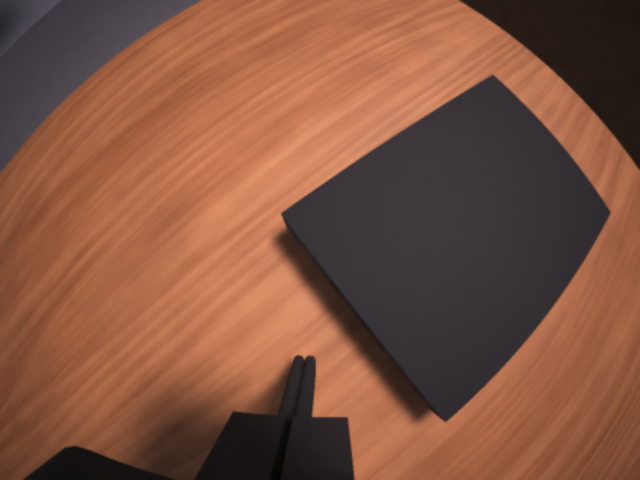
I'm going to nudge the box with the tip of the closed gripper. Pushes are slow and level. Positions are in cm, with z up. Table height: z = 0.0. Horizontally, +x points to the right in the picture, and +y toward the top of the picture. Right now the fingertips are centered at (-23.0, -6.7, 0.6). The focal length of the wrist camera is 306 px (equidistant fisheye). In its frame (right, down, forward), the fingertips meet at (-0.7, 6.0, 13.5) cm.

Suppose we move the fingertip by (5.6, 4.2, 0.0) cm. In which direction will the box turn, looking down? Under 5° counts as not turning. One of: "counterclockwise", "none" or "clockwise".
none

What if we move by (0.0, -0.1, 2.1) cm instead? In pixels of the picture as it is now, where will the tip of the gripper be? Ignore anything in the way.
(301, 378)

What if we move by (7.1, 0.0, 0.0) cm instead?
(449, 361)
